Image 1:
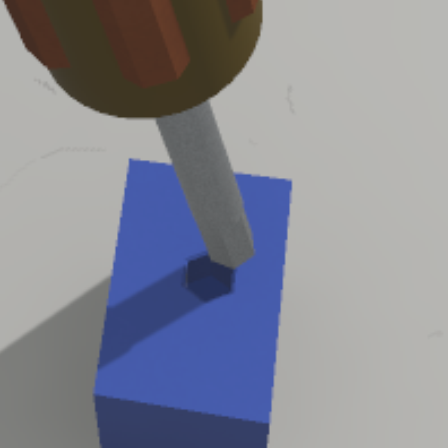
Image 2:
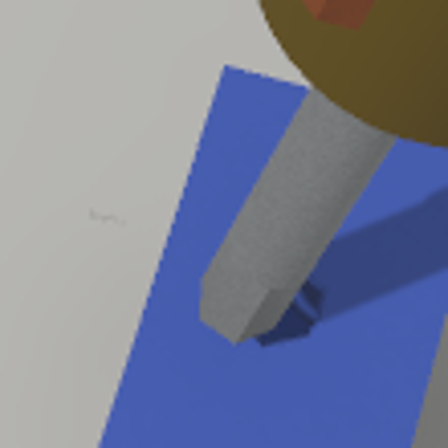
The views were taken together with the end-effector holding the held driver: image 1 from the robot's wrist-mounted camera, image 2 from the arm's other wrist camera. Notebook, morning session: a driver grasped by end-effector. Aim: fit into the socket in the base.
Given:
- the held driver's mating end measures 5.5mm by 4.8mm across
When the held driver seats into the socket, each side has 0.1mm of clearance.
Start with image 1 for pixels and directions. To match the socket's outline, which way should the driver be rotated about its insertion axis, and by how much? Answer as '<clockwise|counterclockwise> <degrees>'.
clockwise 12

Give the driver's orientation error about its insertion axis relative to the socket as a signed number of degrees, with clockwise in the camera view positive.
-12°

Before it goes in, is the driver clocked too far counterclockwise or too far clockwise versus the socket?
counterclockwise

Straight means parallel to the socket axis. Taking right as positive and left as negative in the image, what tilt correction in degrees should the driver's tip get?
-10°

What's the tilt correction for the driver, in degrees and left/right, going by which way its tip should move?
10° left

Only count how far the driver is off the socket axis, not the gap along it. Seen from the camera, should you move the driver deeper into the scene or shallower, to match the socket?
Shallower

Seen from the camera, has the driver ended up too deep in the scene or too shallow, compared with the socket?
Too deep

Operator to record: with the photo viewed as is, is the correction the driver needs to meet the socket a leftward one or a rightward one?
Leftward
